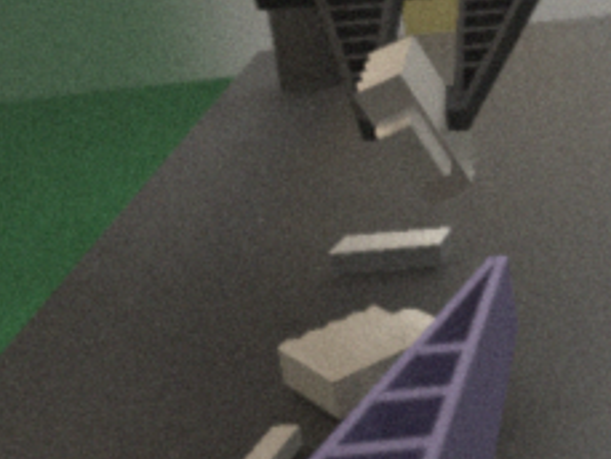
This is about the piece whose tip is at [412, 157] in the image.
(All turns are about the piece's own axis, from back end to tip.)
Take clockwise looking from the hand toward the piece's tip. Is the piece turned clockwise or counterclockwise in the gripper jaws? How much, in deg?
20.9° clockwise
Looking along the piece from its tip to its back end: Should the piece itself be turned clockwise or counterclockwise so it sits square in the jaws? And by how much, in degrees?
20.9° clockwise
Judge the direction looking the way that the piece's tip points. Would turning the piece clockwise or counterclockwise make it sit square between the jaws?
counterclockwise
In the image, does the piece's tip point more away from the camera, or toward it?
toward
